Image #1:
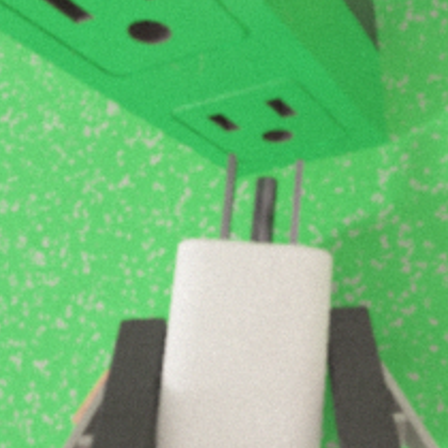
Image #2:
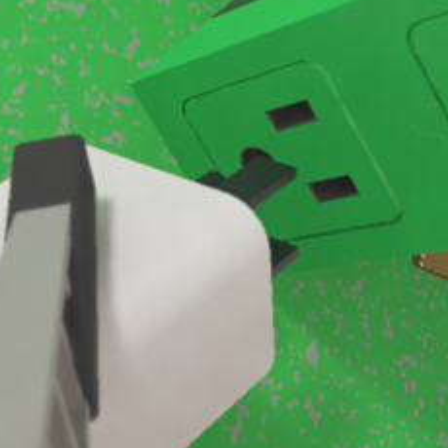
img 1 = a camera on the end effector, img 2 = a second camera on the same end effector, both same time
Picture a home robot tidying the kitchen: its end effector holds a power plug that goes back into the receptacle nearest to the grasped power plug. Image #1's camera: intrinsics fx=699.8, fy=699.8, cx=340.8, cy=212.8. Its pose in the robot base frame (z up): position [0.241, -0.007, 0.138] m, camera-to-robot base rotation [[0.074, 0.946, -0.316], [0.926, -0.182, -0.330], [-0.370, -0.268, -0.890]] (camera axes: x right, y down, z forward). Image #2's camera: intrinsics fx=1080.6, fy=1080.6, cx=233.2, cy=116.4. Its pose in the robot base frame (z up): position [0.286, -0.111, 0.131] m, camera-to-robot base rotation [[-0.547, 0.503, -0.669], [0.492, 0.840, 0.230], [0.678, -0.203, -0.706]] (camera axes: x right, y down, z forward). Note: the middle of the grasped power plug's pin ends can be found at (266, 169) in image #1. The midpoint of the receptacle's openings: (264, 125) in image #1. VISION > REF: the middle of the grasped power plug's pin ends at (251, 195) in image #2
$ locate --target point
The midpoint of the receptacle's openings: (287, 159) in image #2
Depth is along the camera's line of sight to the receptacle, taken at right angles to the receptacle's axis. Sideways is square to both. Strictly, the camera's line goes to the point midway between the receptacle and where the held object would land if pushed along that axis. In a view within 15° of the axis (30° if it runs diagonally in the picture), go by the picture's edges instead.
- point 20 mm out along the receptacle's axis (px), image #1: (268, 219)
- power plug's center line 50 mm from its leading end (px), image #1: (242, 432)
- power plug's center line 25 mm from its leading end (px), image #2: (132, 279)
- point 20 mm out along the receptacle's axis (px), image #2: (211, 237)
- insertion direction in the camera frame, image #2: [0.55, -0.50, 0.67]
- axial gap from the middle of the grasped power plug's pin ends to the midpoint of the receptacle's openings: 9.5 mm
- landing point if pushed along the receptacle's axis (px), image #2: (286, 159)
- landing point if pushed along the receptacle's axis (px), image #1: (265, 125)
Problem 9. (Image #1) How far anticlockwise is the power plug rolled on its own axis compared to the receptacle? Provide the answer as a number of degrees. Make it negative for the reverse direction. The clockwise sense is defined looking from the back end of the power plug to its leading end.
-27
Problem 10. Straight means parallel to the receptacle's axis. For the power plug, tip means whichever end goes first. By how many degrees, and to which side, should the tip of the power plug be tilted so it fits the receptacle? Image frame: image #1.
7° to the left
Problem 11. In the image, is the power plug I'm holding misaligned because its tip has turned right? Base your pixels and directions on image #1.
Yes
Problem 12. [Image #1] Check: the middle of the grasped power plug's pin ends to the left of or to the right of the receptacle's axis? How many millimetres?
right, 0.1 mm
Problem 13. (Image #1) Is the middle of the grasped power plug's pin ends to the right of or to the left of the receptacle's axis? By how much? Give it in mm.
right, 0.1 mm
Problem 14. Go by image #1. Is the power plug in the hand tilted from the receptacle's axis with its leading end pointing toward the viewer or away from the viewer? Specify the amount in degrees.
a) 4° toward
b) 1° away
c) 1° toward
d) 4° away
a
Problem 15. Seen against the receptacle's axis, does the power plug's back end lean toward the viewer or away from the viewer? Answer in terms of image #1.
away
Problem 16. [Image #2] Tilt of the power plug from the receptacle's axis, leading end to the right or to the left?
right
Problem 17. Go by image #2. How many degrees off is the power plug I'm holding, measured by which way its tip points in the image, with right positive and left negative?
8°
